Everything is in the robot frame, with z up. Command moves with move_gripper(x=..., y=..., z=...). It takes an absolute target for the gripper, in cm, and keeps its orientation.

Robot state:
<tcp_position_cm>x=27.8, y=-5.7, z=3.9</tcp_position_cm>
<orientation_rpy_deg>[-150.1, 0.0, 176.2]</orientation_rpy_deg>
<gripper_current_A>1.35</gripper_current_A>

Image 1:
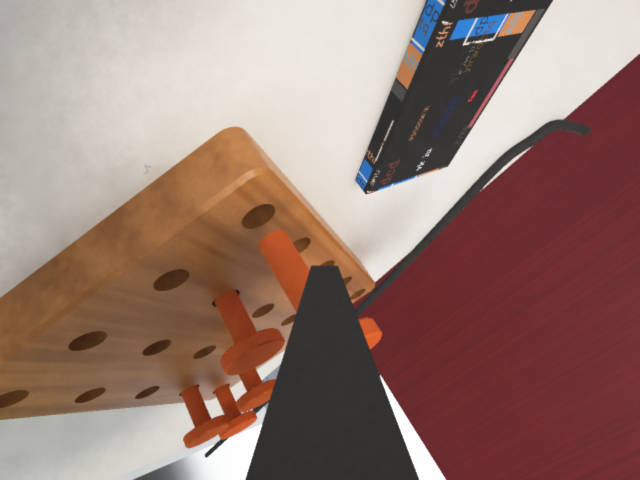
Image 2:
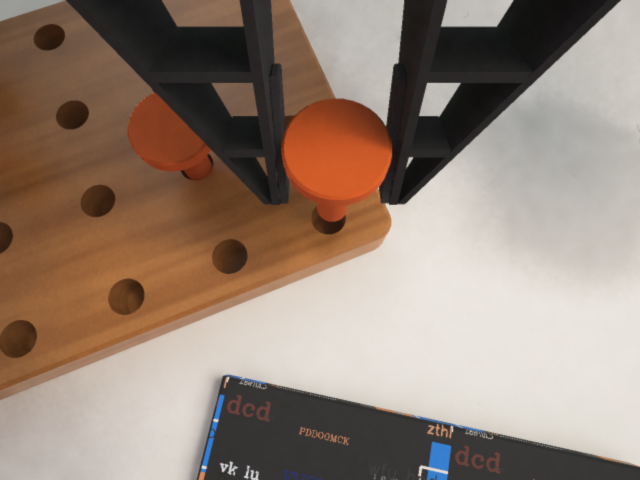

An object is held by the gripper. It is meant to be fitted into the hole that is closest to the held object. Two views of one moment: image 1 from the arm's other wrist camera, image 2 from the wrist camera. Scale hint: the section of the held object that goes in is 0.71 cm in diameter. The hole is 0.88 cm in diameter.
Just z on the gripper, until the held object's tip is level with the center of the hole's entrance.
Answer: move_gripper(x=27.8, y=-5.7, z=3.1)

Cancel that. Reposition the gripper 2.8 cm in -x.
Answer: move_gripper(x=25.0, y=-5.7, z=3.9)
